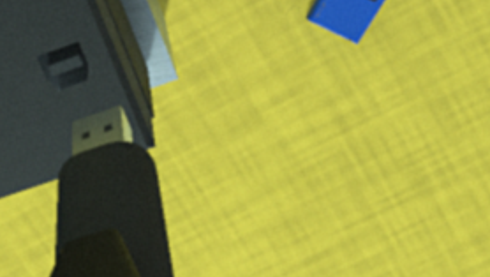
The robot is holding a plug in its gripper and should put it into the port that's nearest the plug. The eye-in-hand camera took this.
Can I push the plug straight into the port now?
No. Swing the plug's rear end 4 degrees towards the camera, pivoting on its tip. Shift the plug 0.0075 m left and 0.0019 m away from the camera. Then guide it straight in.
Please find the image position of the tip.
(104, 131)
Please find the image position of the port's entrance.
(65, 67)
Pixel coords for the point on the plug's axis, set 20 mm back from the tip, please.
(109, 209)
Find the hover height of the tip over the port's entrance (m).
0.0299 m
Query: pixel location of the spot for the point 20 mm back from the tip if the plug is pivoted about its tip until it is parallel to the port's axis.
(105, 200)
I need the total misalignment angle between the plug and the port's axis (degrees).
4 degrees
